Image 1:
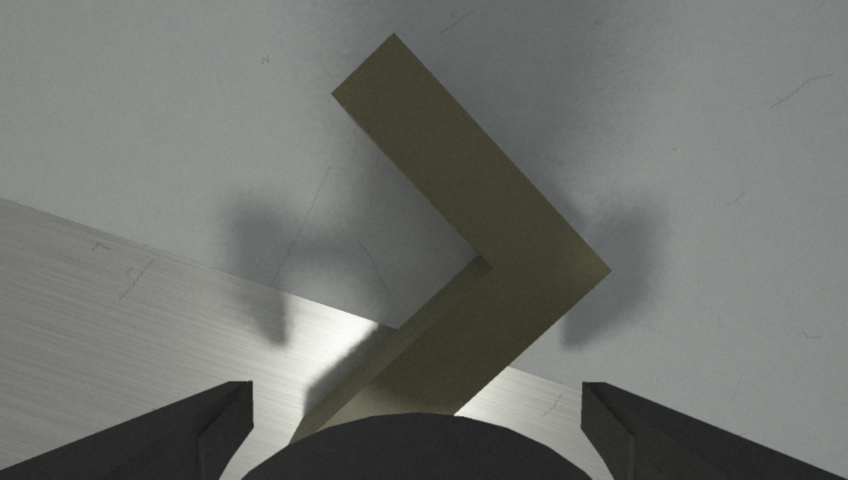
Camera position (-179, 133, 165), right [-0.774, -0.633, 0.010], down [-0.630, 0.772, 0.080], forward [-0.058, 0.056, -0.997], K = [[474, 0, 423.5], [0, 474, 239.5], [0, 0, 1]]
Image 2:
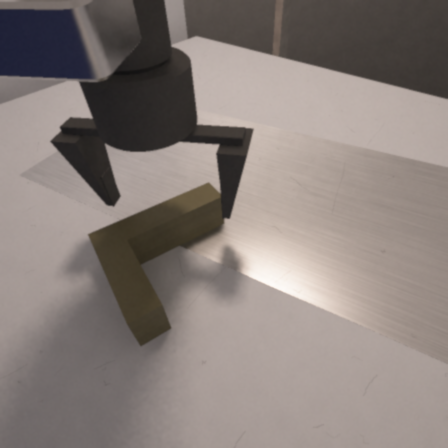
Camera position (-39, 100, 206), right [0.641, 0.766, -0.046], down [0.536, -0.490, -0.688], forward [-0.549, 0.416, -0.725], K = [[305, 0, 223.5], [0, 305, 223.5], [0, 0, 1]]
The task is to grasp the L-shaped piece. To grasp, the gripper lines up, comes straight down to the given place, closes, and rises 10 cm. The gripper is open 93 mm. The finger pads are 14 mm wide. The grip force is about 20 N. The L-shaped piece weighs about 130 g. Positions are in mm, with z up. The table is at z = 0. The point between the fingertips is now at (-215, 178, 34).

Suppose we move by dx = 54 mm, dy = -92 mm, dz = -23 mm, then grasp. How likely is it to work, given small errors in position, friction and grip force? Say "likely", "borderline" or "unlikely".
unlikely

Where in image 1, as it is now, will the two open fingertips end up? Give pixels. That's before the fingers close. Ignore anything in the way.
(321, 48) and (617, 51)
